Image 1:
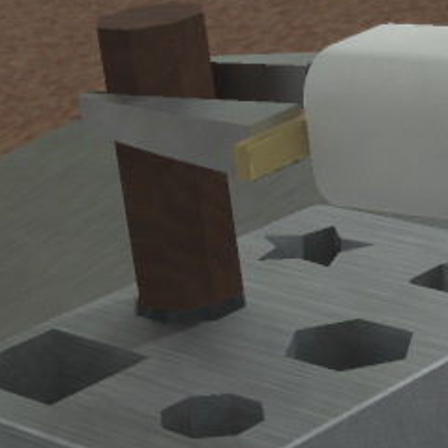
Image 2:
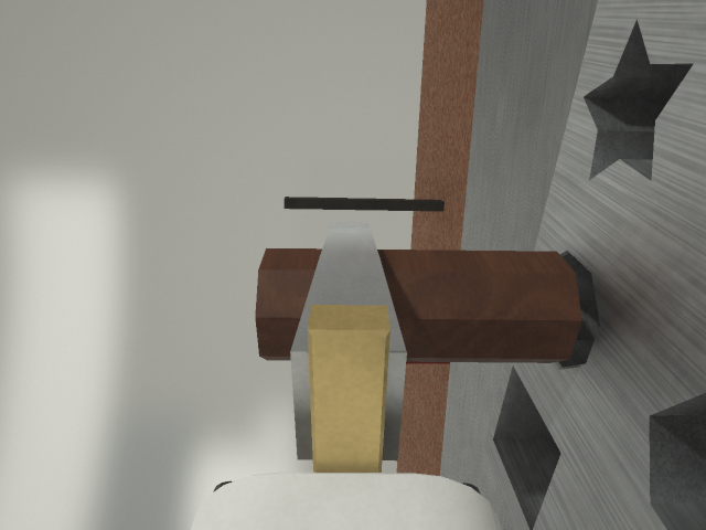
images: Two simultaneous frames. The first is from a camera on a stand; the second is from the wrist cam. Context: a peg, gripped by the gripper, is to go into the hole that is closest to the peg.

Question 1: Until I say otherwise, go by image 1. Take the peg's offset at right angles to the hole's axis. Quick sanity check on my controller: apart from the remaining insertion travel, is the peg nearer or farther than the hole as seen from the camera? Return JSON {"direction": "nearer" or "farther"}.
{"direction": "farther"}
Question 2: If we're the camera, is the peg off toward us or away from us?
away from us
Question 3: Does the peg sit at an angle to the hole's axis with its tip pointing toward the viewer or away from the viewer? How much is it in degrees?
1° toward
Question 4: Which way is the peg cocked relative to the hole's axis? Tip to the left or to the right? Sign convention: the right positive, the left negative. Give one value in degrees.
4
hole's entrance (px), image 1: (189, 302)
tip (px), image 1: (191, 291)
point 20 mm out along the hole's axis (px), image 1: (184, 239)
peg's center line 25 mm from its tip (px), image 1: (179, 212)
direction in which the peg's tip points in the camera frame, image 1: [0.15, 0.96, 0.23]
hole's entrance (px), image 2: (563, 310)
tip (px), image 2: (554, 307)
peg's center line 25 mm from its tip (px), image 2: (470, 307)
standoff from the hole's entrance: 3.2 mm
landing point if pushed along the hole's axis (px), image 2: (564, 307)
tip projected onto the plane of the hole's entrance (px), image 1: (191, 300)
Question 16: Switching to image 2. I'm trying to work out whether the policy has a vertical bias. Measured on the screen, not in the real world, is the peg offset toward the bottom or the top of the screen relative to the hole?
Top
